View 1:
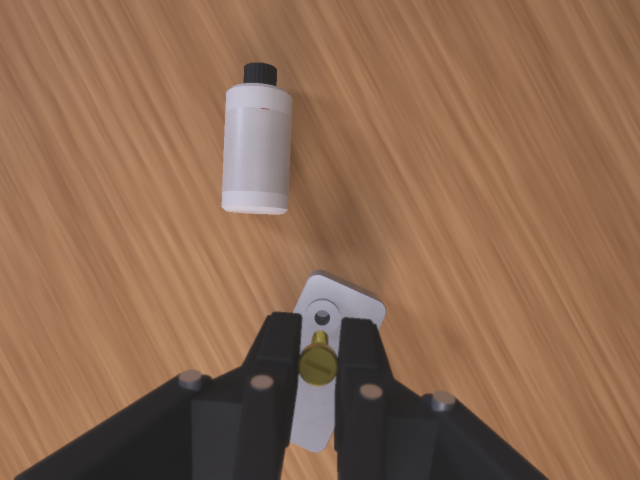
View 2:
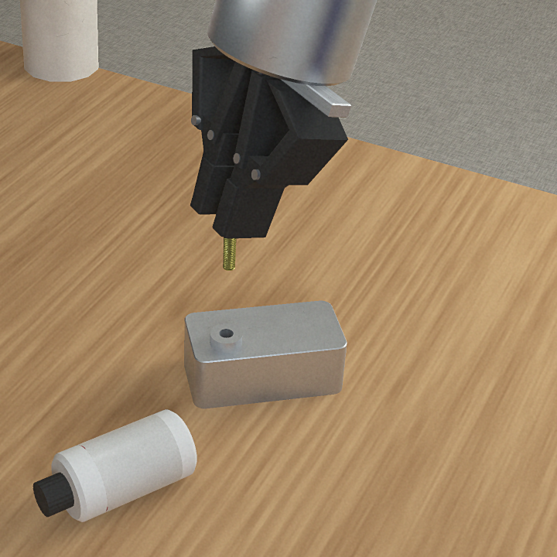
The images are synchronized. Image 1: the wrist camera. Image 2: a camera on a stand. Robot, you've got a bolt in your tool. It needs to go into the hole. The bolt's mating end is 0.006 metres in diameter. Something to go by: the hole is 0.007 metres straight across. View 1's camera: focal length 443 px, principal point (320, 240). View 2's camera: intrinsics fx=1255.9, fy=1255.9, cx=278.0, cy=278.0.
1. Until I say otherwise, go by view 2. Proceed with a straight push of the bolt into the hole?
Yes. It's lined up and straight, so guide it straight in.
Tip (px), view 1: (320, 338)
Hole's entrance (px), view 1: (322, 317)
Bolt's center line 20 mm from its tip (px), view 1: (319, 352)
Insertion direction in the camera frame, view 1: [0.02, 0.00, 1.00]
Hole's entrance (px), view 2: (226, 333)
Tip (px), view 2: (228, 267)
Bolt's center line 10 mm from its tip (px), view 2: (229, 250)
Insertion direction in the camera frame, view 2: [-0.05, 0.81, 0.59]
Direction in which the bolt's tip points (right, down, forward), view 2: [-0.05, 0.81, 0.59]
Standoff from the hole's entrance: 40.0 mm
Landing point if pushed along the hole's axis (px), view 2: (226, 333)
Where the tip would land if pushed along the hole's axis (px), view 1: (321, 318)
